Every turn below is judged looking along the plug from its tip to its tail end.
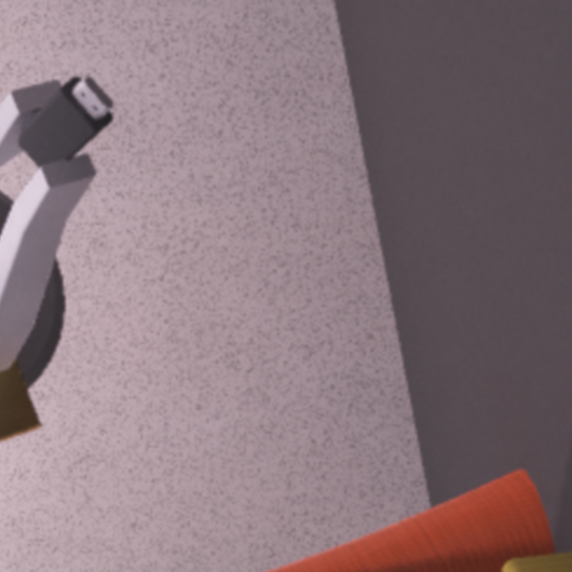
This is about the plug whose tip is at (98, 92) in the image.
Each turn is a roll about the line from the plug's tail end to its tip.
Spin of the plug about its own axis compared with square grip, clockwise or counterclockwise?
Counterclockwise

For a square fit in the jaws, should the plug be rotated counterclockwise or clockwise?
Clockwise

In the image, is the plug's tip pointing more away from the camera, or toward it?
Toward
